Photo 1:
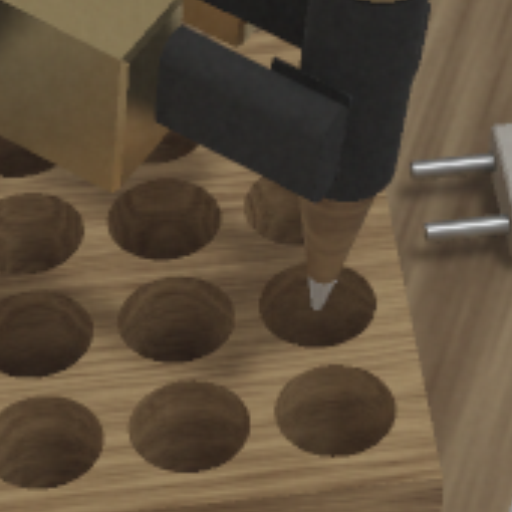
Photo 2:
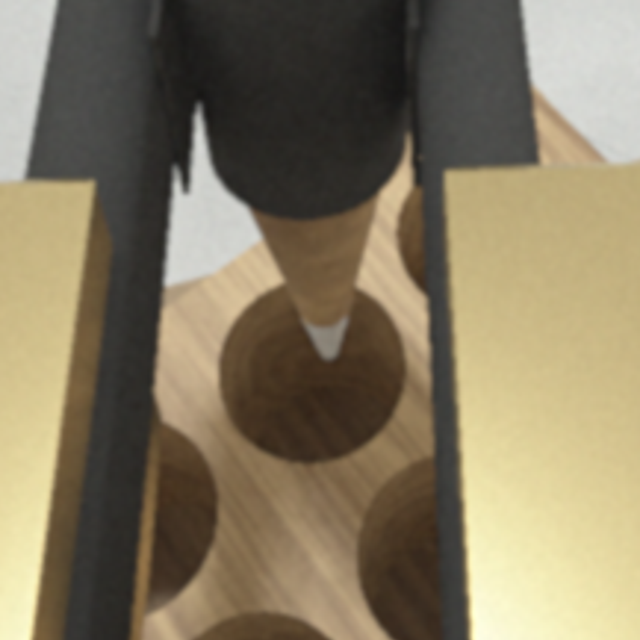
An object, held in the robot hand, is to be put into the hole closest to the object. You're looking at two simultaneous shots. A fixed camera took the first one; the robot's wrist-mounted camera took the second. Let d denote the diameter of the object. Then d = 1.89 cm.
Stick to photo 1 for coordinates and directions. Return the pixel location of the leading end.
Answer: [317, 306]

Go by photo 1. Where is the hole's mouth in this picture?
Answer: [317, 304]

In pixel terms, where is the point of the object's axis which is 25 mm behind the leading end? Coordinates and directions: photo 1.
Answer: [331, 219]

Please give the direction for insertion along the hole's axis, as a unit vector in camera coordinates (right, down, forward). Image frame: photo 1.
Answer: [0.02, 0.66, 0.75]

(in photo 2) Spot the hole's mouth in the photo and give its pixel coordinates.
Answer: [312, 367]

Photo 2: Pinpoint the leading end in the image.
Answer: [328, 350]

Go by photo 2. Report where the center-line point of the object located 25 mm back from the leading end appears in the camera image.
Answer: [316, 230]

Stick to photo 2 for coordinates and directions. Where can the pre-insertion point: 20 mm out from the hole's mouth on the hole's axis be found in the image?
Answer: [298, 302]

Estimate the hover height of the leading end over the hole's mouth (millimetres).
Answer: 2

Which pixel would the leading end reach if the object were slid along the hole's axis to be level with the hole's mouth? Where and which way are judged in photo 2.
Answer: [329, 356]

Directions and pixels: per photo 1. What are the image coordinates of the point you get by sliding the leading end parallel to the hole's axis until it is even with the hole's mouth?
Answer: [317, 313]

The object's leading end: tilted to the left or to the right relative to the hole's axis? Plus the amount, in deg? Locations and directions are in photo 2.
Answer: 2 degrees left

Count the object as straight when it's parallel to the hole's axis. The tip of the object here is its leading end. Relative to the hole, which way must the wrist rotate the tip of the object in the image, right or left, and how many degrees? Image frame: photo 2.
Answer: Right, 2 degrees

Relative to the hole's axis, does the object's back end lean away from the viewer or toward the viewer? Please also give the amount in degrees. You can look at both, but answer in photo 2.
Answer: 8 degrees away

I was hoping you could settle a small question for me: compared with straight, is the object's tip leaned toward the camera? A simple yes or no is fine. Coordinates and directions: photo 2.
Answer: Yes

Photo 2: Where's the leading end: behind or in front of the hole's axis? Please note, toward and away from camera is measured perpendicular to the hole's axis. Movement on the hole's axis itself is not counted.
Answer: behind

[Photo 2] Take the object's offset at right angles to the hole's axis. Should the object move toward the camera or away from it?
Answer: toward

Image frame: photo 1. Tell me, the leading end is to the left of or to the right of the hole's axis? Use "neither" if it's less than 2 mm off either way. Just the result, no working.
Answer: neither
